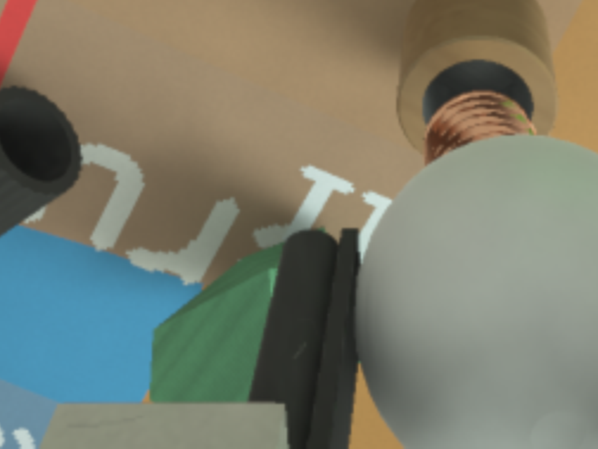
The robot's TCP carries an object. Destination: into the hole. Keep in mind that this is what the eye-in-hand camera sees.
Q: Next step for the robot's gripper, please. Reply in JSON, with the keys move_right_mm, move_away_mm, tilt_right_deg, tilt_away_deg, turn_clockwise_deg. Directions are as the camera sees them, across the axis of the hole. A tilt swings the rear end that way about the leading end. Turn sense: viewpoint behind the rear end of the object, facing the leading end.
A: {"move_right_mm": 0.0, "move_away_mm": 1.3, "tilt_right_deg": -7, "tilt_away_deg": 7, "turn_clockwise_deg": 0}
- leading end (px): (478, 140)
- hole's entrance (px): (477, 107)
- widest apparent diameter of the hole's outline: 112 px
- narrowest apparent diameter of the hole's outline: 94 px
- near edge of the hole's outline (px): (476, 59)
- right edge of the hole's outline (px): (533, 106)
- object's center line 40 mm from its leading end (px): (539, 366)
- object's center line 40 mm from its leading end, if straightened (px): (483, 415)
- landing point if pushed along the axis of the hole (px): (477, 99)
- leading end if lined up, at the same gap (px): (478, 149)
